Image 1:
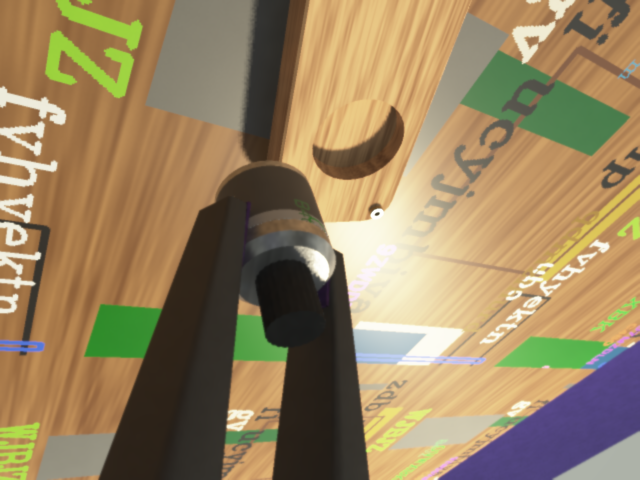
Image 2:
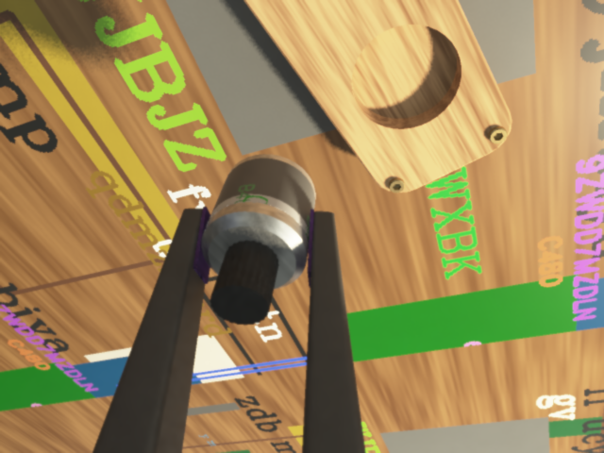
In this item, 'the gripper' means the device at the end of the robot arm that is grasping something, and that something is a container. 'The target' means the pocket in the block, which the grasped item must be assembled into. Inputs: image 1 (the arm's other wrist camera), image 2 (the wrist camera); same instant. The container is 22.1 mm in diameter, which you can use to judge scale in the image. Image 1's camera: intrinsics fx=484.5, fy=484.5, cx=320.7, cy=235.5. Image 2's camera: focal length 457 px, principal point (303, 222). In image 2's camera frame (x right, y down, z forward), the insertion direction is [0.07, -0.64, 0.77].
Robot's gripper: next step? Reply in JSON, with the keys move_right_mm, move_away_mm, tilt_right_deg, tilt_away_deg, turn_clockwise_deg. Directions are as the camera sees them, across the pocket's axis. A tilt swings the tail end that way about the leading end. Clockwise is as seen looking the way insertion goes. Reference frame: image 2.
{"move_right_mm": 34.6, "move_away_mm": -13.6, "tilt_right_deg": 2, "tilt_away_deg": 1, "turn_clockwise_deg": 0}
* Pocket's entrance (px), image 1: (358, 142)
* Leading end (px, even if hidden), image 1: (262, 195)
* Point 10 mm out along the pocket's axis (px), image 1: (369, 162)
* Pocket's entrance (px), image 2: (405, 80)
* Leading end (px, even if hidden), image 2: (271, 188)
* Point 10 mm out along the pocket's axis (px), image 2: (409, 96)
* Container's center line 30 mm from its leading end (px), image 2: (247, 276)
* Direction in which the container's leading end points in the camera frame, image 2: [0.10, -0.63, 0.77]
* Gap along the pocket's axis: 31.9 mm
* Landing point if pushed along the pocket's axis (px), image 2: (284, 127)
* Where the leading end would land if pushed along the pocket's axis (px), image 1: (242, 118)

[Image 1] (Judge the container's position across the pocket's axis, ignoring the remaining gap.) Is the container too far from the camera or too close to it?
Too close to the camera, by 23.8 mm.

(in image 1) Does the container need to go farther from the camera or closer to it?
Farther from the camera, by 23.8 mm.
